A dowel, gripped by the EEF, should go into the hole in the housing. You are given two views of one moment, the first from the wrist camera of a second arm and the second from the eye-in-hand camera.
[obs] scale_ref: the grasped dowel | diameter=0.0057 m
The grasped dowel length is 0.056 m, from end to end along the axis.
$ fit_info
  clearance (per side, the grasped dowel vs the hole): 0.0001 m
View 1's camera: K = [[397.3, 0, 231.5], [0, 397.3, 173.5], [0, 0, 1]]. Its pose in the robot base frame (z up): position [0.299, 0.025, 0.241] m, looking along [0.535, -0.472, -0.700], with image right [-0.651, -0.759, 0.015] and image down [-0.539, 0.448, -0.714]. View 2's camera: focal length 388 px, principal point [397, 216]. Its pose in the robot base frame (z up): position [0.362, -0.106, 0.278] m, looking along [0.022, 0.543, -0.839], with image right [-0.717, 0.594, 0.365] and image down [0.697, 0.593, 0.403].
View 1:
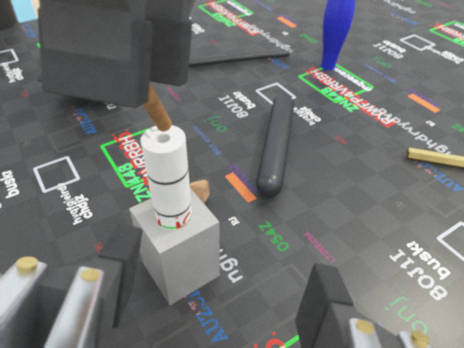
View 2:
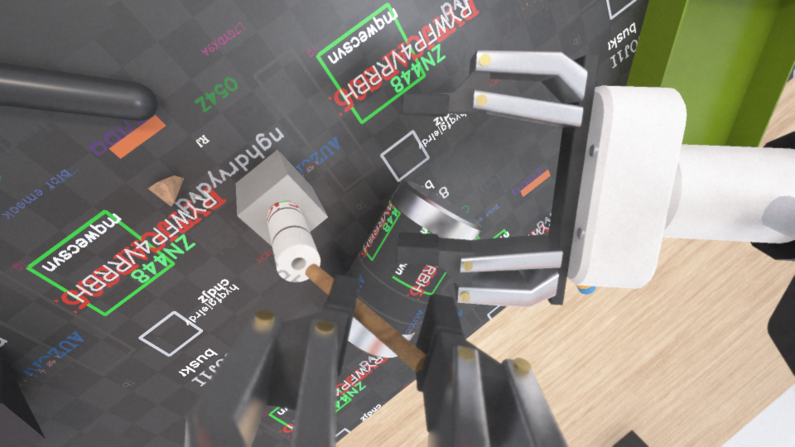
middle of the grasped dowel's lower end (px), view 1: [164, 125]
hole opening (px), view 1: [163, 138]
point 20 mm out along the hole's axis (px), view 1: [157, 94]
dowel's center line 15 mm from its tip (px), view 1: [152, 103]
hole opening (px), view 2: [298, 263]
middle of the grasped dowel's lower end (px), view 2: [311, 270]
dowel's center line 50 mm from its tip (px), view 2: [406, 350]
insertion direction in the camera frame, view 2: [-0.37, -0.40, 0.84]
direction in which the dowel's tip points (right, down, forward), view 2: [-0.71, -0.42, 0.56]
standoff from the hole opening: 9.3 mm
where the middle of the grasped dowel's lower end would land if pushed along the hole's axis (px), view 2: [307, 258]
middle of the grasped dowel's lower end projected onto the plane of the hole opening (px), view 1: [166, 144]
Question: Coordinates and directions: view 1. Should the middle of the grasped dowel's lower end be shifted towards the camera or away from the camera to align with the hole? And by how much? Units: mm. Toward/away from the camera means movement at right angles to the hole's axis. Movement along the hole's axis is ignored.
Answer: away, 3.9 mm
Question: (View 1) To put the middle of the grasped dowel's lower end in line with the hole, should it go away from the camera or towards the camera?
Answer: away
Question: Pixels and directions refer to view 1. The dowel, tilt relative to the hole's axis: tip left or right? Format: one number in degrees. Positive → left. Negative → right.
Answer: -12
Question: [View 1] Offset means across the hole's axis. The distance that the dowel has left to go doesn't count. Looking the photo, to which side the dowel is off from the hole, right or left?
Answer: Right
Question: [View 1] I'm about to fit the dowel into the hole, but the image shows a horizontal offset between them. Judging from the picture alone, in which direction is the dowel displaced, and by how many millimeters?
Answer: Right, 1.1 mm.
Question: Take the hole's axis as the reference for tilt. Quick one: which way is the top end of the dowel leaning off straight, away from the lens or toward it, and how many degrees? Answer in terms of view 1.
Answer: Toward the lens, 23°
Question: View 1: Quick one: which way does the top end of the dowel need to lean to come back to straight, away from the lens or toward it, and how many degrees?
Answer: Away from the lens, 23°
